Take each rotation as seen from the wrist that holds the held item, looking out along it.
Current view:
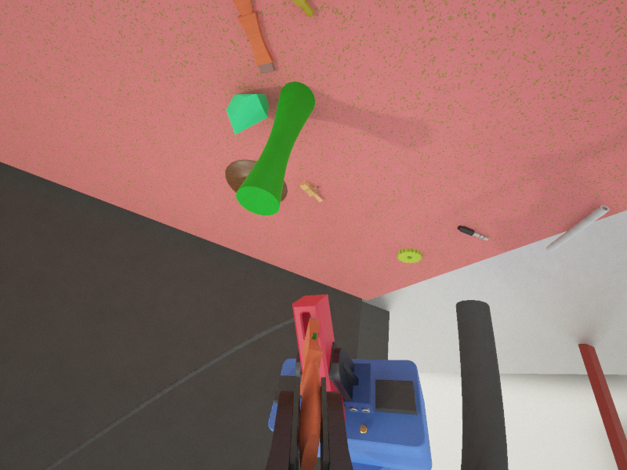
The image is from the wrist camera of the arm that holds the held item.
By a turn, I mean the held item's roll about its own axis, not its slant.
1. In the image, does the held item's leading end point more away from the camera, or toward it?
away
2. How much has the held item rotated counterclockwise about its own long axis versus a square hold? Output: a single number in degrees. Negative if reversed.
-12
